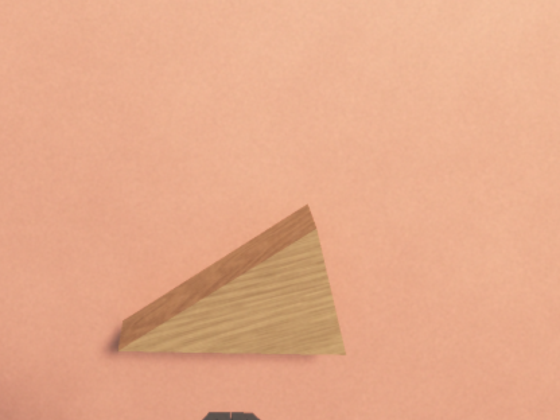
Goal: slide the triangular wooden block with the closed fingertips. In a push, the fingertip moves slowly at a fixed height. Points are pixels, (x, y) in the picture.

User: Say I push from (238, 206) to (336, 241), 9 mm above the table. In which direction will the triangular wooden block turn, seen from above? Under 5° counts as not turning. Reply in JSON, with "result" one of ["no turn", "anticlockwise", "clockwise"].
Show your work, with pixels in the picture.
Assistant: In the picture, it goes mostly right.
The center of mass is at (256, 299). Projected to the push's height, it's at (255, 294).
The push's line passes above the center of mass.
Pushing right, above the center of mass, turns it clockwise.
Answer: {"result": "clockwise"}
